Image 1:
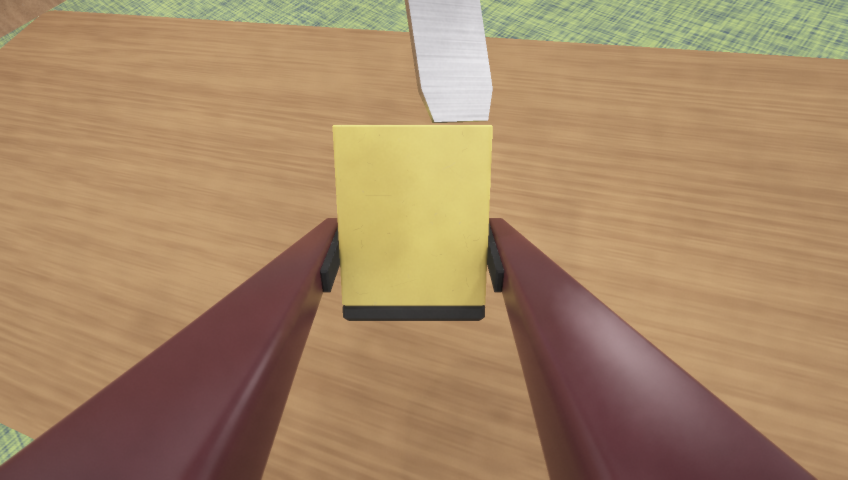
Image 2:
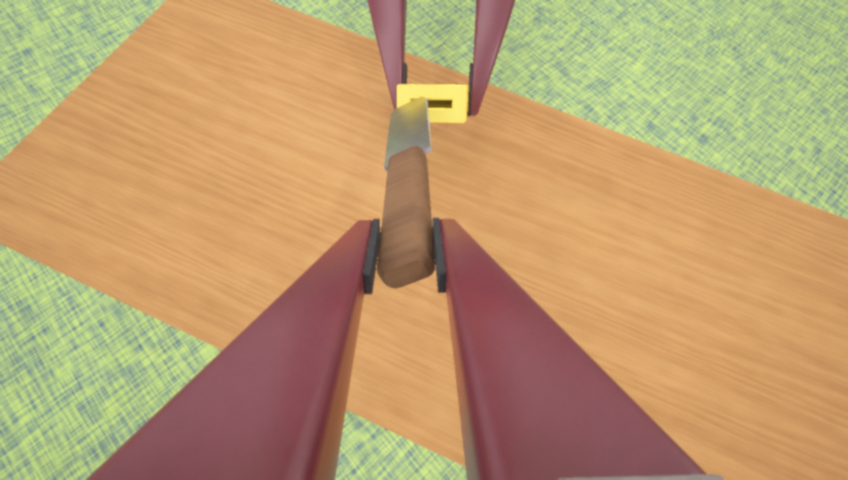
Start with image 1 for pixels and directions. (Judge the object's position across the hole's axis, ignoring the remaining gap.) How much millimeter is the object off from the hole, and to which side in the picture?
12 mm to the right
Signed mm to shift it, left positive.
12 mm
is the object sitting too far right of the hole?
yes
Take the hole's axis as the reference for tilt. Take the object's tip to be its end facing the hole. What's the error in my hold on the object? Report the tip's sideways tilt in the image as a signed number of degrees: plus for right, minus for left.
8.9°
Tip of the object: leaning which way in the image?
Right
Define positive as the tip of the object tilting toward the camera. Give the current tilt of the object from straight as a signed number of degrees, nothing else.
13.9
